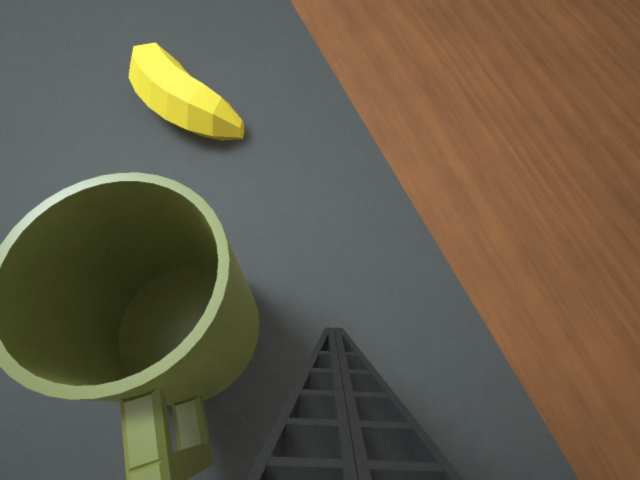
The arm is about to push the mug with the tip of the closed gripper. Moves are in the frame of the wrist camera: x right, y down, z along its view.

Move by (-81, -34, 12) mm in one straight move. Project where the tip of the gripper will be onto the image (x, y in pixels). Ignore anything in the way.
(144, 249)

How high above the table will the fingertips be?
52 mm

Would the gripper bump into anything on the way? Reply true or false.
true

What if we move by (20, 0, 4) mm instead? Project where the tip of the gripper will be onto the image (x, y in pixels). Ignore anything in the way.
(382, 332)

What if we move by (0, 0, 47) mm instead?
(330, 312)

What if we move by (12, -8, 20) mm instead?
(358, 305)

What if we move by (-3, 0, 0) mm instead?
(326, 334)

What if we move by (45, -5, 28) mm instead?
(427, 308)

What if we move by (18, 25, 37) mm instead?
(367, 366)

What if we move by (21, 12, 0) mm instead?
(385, 363)
